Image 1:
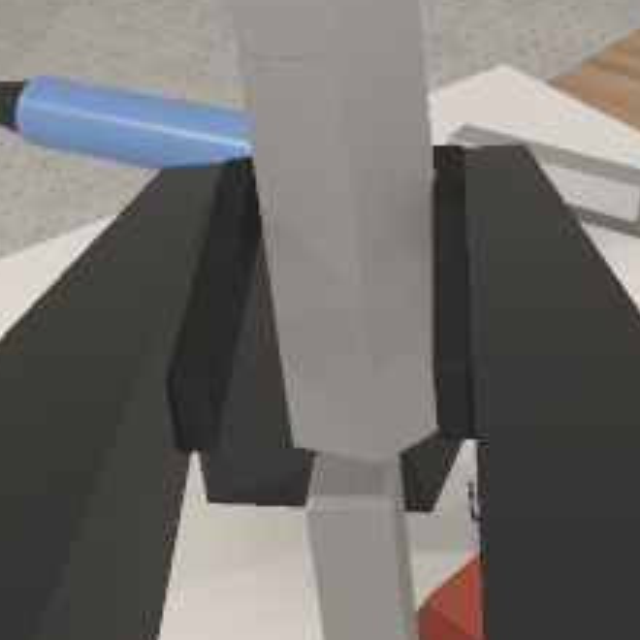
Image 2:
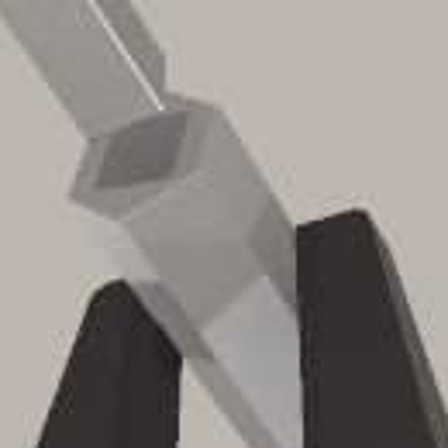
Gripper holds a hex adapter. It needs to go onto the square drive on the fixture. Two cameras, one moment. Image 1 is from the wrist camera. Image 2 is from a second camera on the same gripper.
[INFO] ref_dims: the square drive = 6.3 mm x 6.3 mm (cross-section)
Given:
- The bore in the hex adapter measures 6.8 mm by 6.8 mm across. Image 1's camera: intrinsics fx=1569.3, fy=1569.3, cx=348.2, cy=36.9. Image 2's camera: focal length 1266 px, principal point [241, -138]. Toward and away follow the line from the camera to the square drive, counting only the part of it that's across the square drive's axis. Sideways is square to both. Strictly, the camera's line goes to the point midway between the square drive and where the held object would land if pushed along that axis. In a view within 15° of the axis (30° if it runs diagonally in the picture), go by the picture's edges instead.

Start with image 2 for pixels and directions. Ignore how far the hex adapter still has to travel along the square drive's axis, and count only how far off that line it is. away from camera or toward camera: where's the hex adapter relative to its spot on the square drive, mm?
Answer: away from camera, 2 mm

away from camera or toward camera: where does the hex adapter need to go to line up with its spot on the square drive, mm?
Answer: toward camera, 2 mm

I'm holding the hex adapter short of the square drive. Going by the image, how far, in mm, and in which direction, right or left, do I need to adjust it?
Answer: 1 mm, right
